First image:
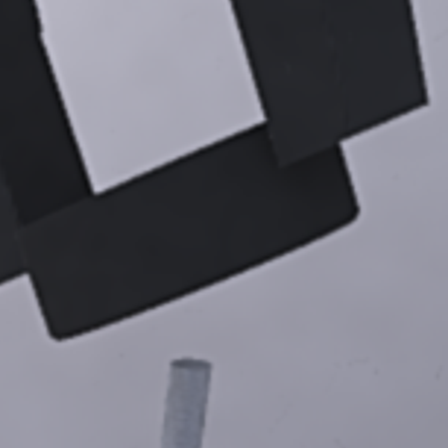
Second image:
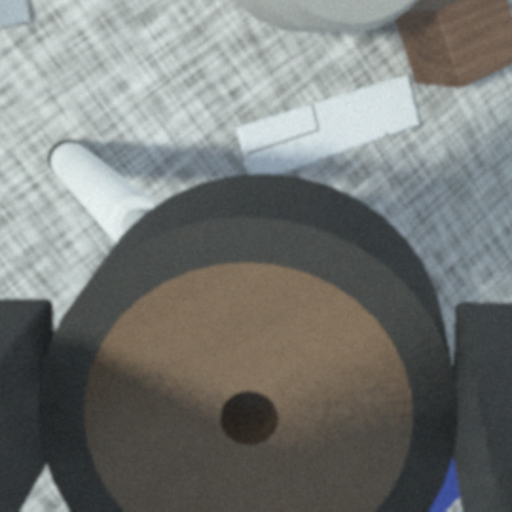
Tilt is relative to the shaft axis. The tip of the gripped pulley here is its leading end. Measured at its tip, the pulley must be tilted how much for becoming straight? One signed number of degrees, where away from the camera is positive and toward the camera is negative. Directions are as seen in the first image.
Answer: +9°
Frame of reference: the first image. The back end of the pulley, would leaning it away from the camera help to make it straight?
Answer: No
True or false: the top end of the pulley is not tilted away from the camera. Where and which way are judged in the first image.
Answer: False
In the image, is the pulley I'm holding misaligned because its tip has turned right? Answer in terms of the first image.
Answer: Yes
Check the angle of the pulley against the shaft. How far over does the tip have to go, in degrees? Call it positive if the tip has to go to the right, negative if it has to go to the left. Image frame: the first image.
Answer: -25°
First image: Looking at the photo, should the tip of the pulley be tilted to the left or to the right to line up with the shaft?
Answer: To the left.
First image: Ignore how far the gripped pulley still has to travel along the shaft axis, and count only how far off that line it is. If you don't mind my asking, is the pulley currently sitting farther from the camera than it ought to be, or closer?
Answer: closer
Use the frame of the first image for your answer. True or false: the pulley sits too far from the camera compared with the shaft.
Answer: False
